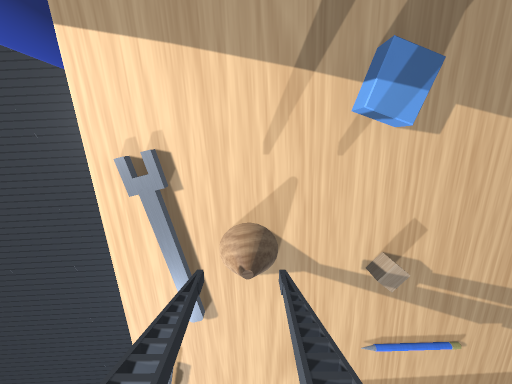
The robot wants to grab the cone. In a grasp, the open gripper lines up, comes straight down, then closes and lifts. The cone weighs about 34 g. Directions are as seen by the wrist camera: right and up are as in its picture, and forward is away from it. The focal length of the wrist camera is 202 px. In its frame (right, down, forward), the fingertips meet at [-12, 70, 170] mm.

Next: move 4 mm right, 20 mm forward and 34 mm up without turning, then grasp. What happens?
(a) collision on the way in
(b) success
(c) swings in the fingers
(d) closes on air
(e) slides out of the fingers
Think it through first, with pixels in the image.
Open fingertips: [213, 230] and [280, 230]
Their height above the table: 27 mm
Way in: clear.
Between the pads: nothing. They close 15 mm to the side of it.
Answer: d

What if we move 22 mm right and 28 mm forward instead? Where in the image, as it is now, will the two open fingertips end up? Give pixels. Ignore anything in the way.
[233, 263] and [298, 263]

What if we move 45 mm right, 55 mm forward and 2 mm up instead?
[257, 253] and [313, 253]

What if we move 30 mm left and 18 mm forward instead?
[176, 267] and [244, 267]

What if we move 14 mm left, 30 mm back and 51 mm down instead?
[173, 366] and [264, 365]

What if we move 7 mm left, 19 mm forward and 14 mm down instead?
[201, 281] and [269, 281]

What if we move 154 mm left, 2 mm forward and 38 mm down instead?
[22, 318] and [98, 318]

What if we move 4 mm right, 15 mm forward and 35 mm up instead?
[213, 230] and [281, 230]
